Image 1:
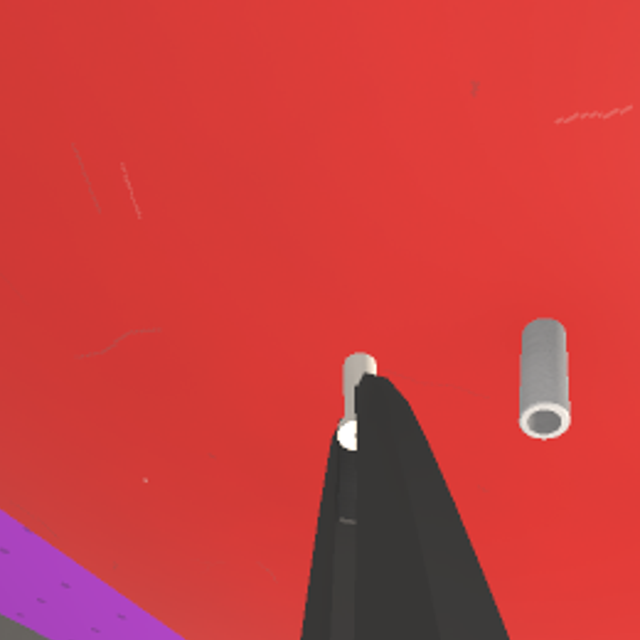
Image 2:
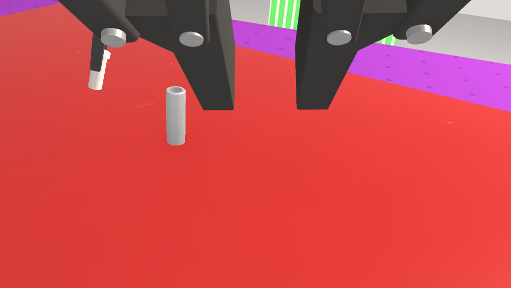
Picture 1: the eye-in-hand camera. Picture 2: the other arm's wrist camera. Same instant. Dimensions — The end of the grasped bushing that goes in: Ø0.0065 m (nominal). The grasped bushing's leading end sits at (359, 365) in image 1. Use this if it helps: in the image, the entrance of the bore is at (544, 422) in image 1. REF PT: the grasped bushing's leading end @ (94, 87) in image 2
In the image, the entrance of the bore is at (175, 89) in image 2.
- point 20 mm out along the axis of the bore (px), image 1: (544, 494)
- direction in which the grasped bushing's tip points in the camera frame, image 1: [-0.03, -0.76, 0.65]
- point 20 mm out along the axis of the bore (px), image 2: (175, 53)
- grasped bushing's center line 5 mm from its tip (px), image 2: (96, 78)
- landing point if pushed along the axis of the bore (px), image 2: (95, 91)
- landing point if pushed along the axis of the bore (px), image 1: (362, 357)

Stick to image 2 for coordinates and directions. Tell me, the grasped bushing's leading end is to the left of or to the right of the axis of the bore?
left

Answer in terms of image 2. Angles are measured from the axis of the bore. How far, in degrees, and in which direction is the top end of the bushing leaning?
14° to the right

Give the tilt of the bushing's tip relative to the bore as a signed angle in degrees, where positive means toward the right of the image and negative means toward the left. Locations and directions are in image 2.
-14°

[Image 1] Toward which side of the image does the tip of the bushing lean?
Left
